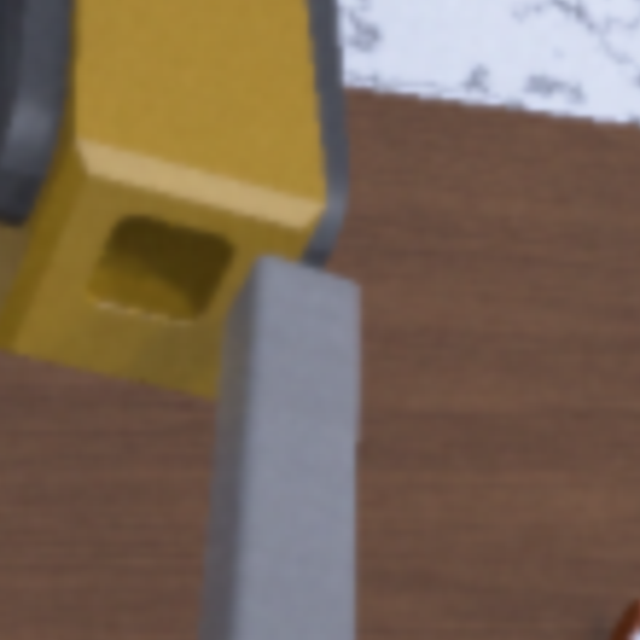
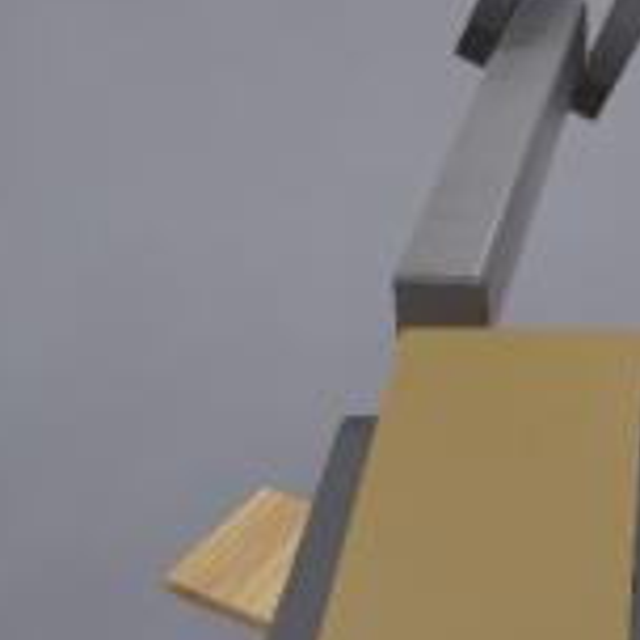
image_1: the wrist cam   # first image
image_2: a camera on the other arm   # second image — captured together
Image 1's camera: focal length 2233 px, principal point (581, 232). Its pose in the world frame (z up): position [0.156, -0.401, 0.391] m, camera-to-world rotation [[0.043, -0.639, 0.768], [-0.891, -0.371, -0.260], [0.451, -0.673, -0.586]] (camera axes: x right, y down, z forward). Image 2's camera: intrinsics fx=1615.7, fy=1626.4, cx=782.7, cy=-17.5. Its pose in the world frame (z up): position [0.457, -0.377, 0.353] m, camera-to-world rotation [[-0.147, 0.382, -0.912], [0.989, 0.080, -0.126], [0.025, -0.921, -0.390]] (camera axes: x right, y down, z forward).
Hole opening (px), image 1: (160, 271)

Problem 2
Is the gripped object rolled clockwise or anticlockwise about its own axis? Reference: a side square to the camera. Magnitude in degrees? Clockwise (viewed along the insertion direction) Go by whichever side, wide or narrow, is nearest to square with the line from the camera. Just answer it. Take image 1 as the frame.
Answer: 20° clockwise
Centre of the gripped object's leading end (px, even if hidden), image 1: (291, 302)
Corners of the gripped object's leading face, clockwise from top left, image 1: (264, 254), (353, 283), (317, 348), (229, 321)
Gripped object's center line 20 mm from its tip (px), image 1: (284, 449)
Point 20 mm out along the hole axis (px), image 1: (163, 416)
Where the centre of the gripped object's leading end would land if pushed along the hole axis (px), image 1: (287, 255)

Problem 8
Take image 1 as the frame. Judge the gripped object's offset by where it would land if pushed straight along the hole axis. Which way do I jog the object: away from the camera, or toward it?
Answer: away

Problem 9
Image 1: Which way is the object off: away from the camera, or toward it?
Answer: toward
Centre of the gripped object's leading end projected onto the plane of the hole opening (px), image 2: (429, 358)

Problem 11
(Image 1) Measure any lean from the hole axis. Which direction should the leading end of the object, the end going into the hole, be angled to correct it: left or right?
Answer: left
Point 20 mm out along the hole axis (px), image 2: (552, 286)

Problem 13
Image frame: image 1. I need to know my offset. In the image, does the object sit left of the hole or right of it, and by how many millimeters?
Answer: Right of it, 12.3 mm

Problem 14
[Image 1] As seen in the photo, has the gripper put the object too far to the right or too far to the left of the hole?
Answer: It has put it too far to the right.
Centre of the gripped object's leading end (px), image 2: (439, 317)

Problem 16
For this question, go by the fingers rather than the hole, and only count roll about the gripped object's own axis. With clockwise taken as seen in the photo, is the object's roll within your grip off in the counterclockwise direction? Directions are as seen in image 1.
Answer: No

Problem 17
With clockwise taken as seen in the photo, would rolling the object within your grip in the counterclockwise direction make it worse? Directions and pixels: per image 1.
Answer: No
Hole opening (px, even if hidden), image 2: (534, 401)

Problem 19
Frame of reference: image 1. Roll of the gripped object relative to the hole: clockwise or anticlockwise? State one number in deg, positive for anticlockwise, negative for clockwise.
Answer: -1

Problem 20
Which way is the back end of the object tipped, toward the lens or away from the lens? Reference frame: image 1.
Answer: Toward the lens

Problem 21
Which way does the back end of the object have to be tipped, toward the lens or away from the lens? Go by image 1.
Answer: Away from the lens
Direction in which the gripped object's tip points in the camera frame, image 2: [-0.05, 0.44, -0.90]
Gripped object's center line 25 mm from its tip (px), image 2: (489, 190)

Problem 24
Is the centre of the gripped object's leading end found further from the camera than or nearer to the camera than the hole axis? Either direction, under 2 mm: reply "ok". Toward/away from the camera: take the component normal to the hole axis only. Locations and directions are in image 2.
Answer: Nearer
